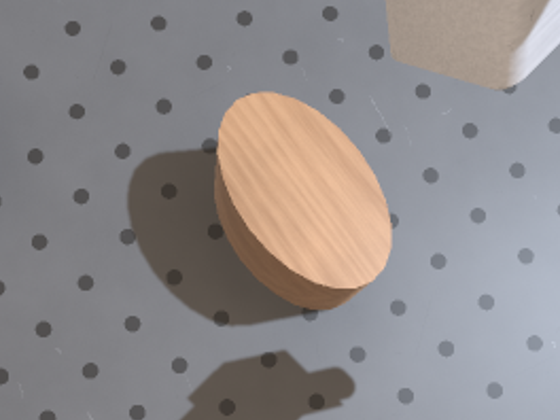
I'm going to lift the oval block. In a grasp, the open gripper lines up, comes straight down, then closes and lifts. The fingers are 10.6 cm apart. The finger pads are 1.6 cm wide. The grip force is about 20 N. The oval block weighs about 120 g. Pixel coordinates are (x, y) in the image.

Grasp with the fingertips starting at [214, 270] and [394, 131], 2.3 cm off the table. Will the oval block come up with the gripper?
Yes
